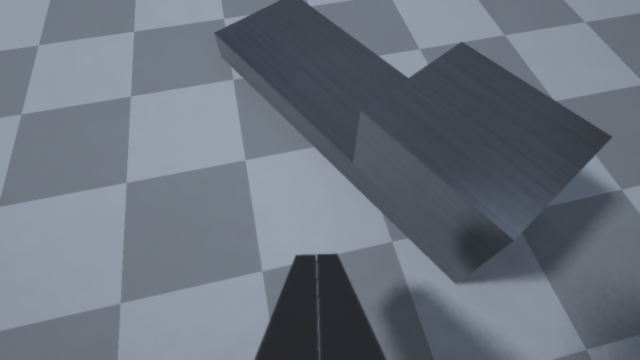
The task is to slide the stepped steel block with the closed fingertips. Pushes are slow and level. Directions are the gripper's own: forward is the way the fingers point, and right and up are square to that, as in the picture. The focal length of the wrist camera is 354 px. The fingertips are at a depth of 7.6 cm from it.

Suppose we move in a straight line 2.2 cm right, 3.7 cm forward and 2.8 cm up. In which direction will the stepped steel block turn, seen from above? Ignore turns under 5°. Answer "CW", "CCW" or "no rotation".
no rotation

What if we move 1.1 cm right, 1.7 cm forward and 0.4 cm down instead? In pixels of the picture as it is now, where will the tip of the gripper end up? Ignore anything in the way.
(356, 241)
